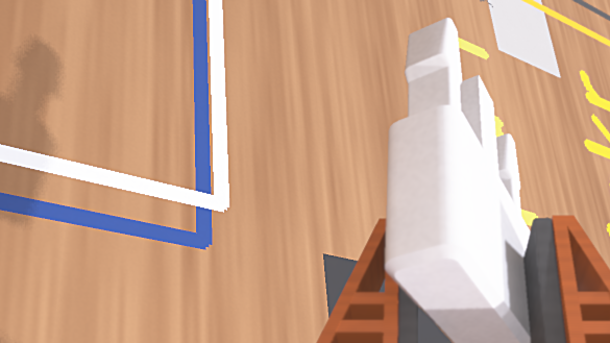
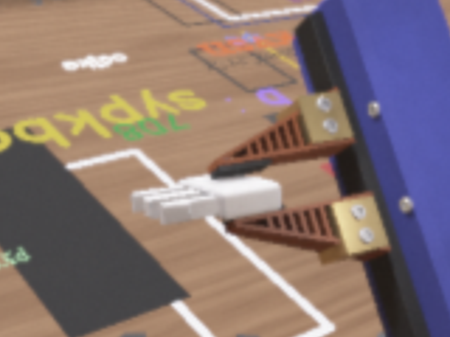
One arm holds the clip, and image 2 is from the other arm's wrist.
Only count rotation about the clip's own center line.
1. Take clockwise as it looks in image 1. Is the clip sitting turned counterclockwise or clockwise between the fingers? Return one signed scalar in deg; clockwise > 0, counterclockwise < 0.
-25

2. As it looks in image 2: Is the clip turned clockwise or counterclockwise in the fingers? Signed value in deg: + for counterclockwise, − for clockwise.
-25

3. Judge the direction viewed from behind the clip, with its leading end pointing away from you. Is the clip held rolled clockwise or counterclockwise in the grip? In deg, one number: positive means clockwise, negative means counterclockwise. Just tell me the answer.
-25
